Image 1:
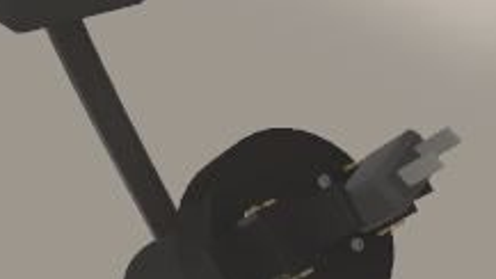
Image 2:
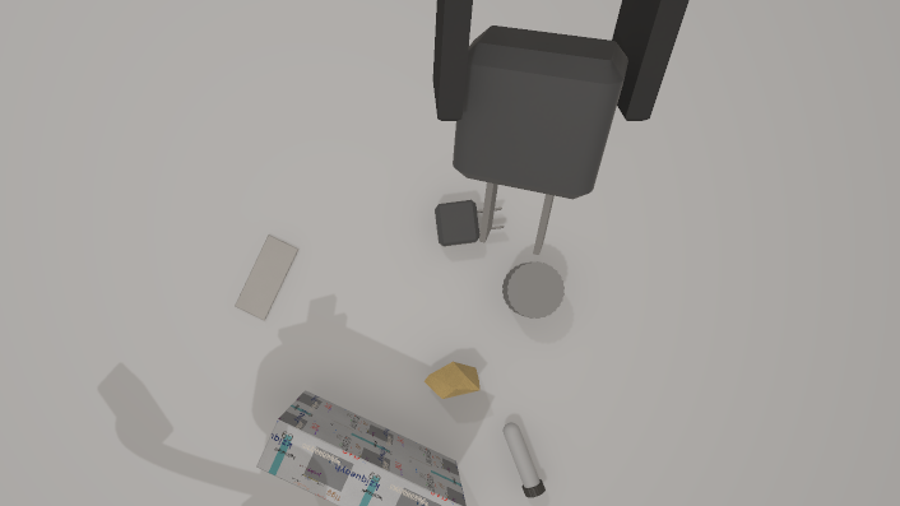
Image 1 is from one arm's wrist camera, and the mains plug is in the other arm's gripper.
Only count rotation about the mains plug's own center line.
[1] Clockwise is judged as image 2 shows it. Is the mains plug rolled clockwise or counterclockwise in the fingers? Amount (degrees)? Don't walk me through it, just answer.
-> 21° clockwise
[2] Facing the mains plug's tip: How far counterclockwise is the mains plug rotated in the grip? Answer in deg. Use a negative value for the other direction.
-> 21
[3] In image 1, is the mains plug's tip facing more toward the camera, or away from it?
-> Toward
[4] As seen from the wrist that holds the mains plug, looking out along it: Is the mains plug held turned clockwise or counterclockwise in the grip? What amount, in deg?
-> 21° clockwise
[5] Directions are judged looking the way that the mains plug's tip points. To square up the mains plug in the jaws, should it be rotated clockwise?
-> No
